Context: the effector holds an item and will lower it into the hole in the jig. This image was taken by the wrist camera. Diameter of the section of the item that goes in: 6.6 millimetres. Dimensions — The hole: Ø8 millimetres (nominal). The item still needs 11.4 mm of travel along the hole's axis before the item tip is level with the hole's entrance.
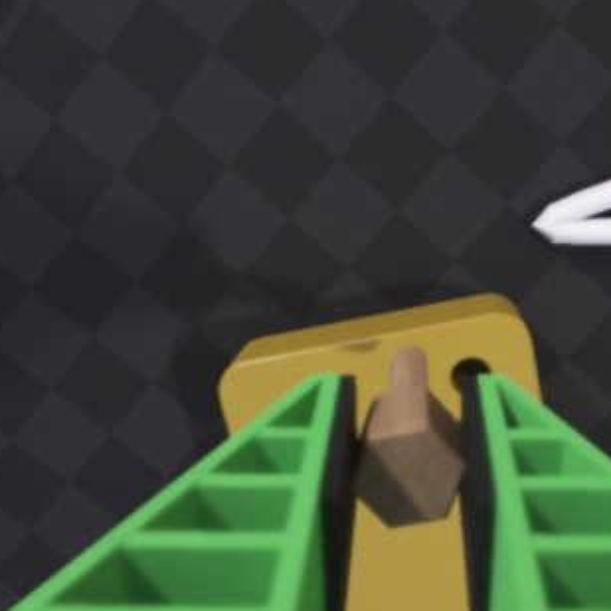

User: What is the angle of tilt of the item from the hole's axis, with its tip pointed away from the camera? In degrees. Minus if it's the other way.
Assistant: +0.3
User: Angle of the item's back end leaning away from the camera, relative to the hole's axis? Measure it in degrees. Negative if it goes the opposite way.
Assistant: -0.3
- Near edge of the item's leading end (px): [406, 344]
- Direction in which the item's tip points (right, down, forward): [0.01, -0.26, 0.96]
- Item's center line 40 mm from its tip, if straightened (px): [407, 452]
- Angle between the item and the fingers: 9.9 degrees
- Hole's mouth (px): [471, 378]
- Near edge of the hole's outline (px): [469, 358]
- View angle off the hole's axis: 18.2 degrees
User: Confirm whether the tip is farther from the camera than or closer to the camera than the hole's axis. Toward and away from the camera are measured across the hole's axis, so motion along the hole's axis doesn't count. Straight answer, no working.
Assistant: Closer
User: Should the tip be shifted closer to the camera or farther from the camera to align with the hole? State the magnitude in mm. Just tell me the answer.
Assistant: Farther, 8.0 mm
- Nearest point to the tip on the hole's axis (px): [475, 398]
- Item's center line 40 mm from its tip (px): [408, 450]
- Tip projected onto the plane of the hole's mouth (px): [409, 345]
